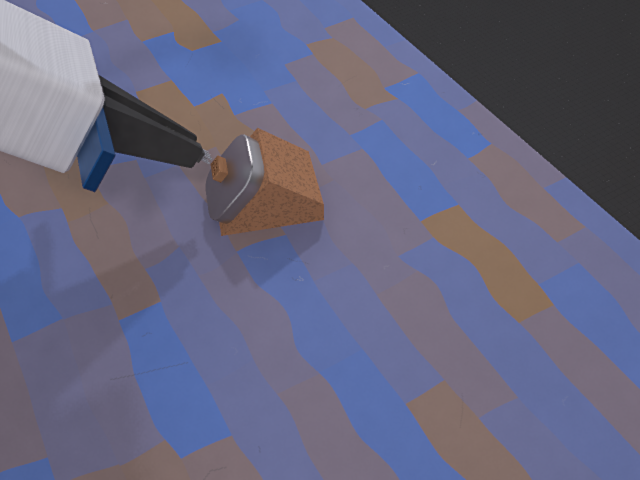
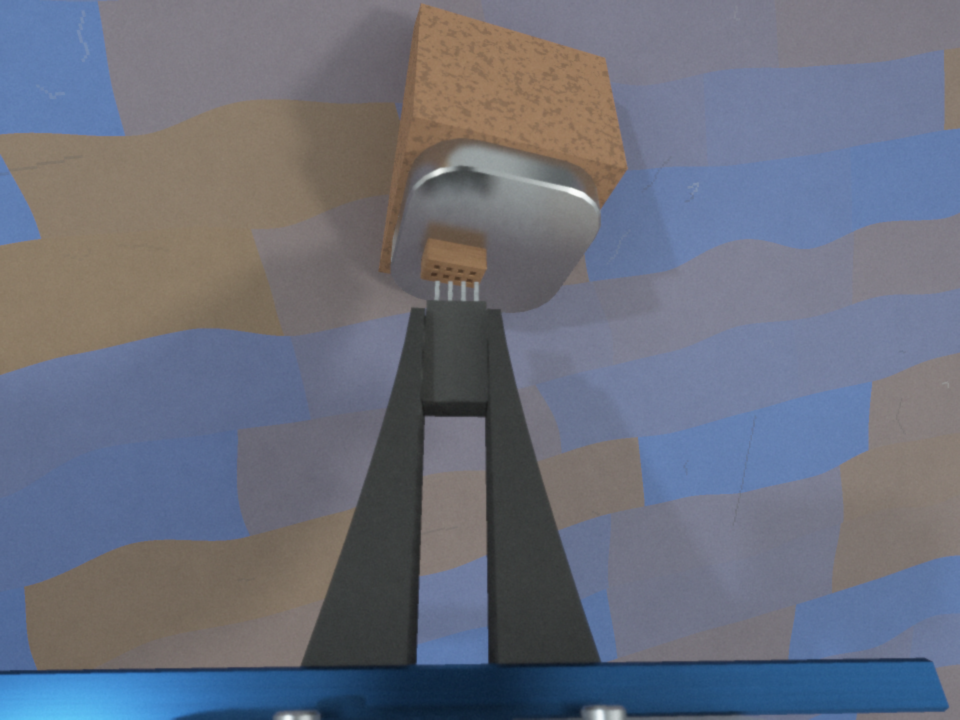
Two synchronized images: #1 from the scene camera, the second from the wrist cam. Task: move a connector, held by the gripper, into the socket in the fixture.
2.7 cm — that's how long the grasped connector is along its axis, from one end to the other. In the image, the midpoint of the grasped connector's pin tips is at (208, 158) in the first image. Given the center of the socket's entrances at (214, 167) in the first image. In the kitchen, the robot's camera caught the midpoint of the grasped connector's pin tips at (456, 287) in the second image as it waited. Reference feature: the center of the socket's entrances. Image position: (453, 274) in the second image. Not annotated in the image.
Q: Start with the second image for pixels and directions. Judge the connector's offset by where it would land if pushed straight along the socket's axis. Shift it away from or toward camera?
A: Away

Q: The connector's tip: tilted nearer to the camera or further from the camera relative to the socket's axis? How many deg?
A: further, 4 deg

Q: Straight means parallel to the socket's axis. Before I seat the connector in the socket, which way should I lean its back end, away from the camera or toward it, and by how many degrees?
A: Away from the camera, by 4 degrees.

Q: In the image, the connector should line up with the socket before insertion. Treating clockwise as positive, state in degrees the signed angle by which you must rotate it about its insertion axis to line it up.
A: +14°

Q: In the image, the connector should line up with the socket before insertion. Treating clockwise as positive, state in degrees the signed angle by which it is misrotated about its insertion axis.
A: -14°

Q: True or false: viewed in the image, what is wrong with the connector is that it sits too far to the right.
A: True

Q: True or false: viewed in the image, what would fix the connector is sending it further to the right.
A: False

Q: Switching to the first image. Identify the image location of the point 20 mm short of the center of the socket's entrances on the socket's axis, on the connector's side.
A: (182, 153)

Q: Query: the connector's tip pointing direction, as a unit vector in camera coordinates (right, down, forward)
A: [0.73, 0.35, 0.59]

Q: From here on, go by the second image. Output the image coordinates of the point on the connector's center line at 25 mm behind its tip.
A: (454, 396)

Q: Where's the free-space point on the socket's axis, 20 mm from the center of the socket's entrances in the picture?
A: (452, 357)

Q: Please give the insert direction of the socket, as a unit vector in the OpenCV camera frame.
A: [-0.01, -0.87, 0.49]

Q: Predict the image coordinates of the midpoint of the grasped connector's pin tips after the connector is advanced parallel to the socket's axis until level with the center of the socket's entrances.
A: (457, 262)

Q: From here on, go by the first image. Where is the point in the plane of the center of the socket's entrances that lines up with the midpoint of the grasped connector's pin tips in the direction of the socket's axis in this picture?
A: (218, 162)

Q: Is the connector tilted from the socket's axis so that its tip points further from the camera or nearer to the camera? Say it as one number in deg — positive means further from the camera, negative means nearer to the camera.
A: 1
